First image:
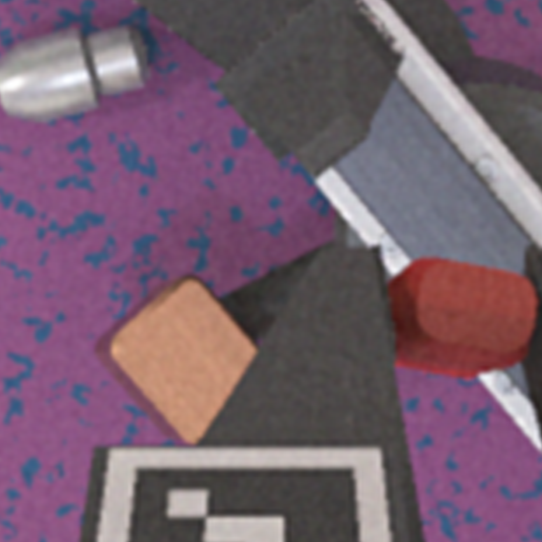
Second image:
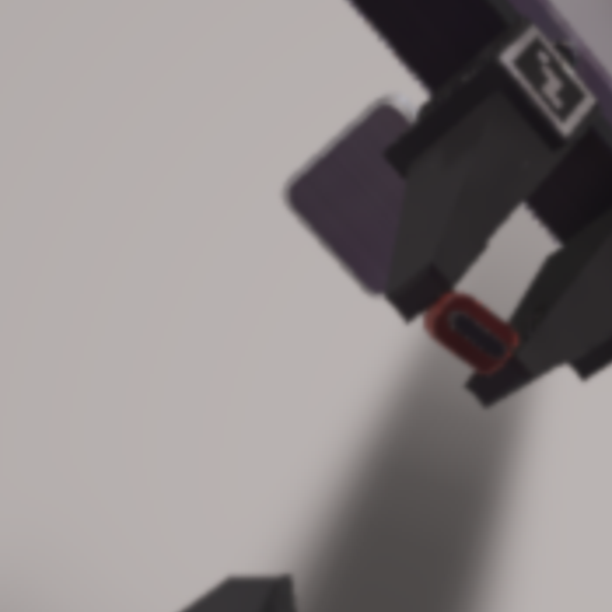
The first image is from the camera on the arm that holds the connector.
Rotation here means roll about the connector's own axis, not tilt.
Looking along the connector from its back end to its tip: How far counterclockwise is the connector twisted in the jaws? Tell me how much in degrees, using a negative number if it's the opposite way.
-10

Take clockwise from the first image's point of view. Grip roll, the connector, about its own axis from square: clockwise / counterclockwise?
clockwise

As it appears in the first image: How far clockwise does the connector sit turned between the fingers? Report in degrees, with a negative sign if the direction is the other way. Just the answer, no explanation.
10

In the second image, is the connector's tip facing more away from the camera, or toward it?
toward
